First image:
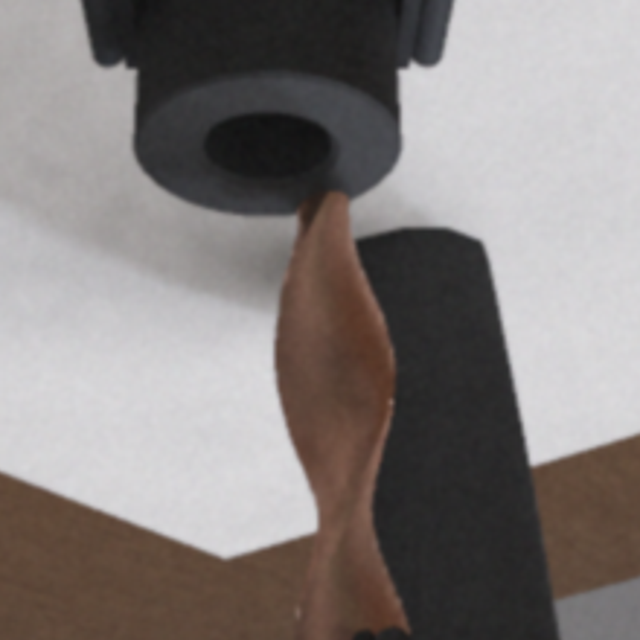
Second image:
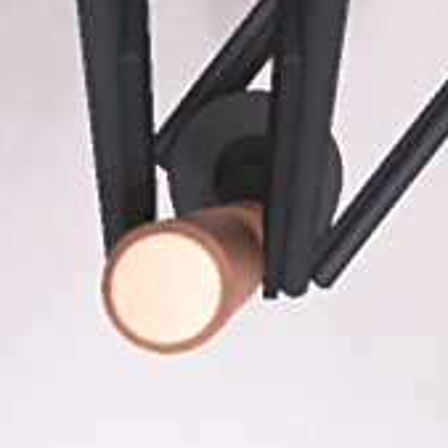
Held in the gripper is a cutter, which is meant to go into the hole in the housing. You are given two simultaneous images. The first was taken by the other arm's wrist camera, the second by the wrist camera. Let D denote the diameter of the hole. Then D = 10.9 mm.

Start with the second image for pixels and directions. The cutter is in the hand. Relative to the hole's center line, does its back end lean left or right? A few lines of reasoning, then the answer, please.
Leading end at (248, 240)
50 mm back along its center line: (206, 265)
If it were straight, that would be at (249, 158)
The difference has a component of 43.0 px left
At about 10.48 px/mm, that's 43.0 / 10.48 = 4.1 mm
Its back end leans asin(4.1 / 50) = 5° that way, so its leading end points right
=> left
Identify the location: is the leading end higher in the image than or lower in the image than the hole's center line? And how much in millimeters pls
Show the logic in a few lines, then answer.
Leading end at (248, 240), hole at (255, 173)
Gap along the axis ≈ 1.2 mm
Pushed straight in, it lands at (248, 242)
Its miss has a component of 68.6 px down in the image
Scale that way ≈ 7.58 px/mm
Offset = 68.6 / 7.58 = 9.1 mm
=> 9.1 mm lower
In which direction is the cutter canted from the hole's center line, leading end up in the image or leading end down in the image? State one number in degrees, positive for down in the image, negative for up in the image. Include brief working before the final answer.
Leading end at (248, 240)
50 mm back along its center line: (206, 265)
If it were straight, that would be at (249, 158)
The difference has a component of 104.4 px down in the image
At about 10.25 px/mm, that's 104.4 / 10.25 = 10.2 mm
Its back end leans asin(10.2 / 50) = 12° that way, so its leading end points up in the image
=> -12
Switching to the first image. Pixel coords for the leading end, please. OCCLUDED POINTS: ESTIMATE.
(323, 210)
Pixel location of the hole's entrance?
(267, 152)
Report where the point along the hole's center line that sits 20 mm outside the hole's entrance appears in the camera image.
(267, 366)
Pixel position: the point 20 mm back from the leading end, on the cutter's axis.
(338, 433)
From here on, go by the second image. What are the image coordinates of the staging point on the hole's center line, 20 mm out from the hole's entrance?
(256, 139)
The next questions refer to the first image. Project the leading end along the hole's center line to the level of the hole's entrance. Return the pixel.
(322, 198)
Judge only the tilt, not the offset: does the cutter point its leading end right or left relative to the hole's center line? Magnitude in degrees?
3 degrees left
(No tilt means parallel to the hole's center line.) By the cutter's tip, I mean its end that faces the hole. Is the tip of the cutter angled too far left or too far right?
Too far left
